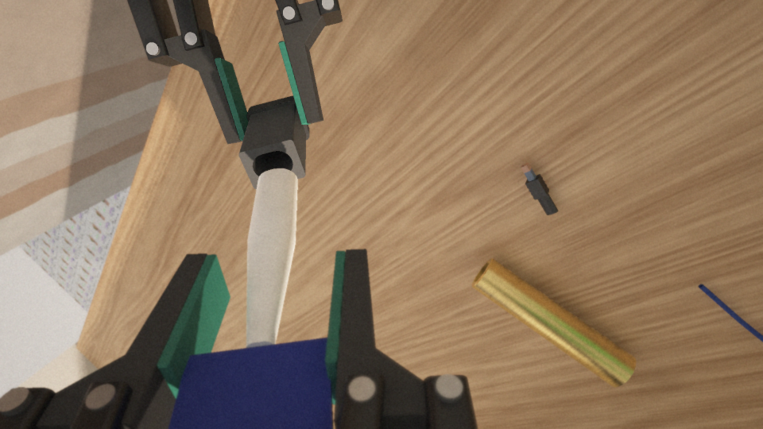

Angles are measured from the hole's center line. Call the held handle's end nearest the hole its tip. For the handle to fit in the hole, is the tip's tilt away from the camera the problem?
No

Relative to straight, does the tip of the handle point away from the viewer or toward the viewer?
toward

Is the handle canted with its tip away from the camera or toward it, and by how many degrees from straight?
Tip toward the camera, 2°

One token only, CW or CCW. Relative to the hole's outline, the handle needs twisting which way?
CCW

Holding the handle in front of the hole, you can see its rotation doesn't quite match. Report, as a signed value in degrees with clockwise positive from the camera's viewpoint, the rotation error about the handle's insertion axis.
+10 degrees

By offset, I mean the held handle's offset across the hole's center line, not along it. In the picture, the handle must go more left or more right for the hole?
More left

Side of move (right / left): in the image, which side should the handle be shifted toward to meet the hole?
Left
